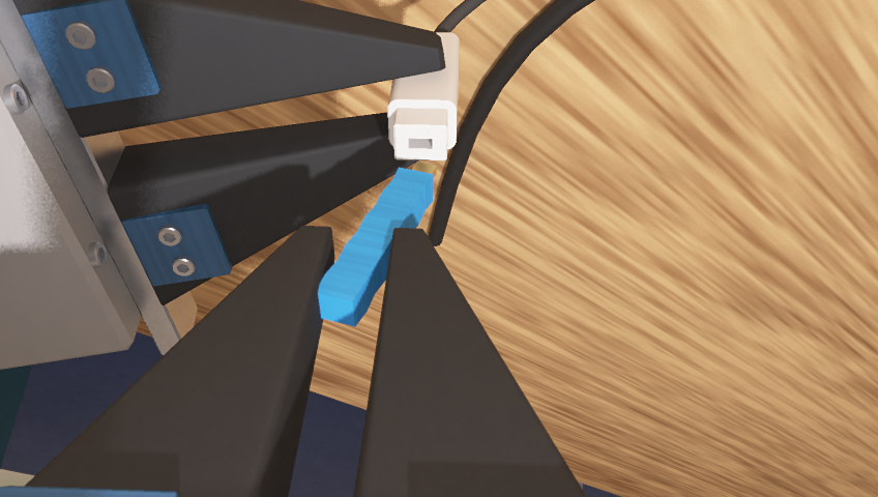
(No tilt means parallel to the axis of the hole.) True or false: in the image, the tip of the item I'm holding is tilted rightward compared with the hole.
True

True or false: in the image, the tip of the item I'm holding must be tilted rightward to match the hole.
False

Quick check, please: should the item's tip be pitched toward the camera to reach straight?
No

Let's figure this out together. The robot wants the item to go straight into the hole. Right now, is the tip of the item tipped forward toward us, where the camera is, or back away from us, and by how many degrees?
Forward toward us, 2.9 degrees.

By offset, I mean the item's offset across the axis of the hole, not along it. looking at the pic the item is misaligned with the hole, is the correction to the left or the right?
to the left

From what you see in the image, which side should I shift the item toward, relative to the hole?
The left

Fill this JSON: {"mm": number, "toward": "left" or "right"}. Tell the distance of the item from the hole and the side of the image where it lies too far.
{"mm": 1.5, "toward": "right"}

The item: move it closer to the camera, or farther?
Closer

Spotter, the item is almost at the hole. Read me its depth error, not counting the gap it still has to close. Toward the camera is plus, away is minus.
-2.6 mm

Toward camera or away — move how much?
2.6 mm toward the camera.
